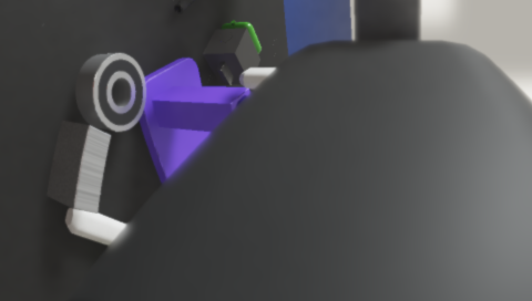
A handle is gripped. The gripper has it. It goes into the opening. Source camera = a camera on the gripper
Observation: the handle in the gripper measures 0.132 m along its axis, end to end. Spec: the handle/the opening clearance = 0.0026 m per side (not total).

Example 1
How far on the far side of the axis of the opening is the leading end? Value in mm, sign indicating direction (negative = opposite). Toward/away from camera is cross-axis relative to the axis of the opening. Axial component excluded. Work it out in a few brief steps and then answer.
Leading end at (242, 78), opening at (243, 110)
Gap along the axis ≈ 0.4 mm
Pushed straight in, it lands at (242, 78)
Its miss has a component of 1.6 px nearer to the camera
Scale that way ≈ 0.78 px/mm
Offset = 1.6 / 0.78 = 2.1 mm
Answer: -2.1
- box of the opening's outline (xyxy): [235, 95, 251, 125]
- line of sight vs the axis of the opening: 62°
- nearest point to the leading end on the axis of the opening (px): (244, 110)
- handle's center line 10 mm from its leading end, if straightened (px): (257, 78)
